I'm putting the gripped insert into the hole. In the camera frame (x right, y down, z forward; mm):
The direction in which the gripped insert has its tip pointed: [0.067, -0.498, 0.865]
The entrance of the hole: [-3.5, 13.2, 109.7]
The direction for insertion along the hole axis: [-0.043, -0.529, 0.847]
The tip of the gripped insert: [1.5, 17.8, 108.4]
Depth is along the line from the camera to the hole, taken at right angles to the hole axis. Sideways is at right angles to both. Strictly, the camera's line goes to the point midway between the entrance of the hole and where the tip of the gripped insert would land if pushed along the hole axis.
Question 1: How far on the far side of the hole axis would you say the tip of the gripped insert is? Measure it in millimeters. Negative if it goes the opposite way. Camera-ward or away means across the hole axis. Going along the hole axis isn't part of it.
3

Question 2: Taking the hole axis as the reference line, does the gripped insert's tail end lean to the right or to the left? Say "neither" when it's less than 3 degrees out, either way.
Left

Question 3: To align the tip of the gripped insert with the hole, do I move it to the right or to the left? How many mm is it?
5 mm left

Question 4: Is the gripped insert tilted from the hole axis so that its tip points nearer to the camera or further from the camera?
Further
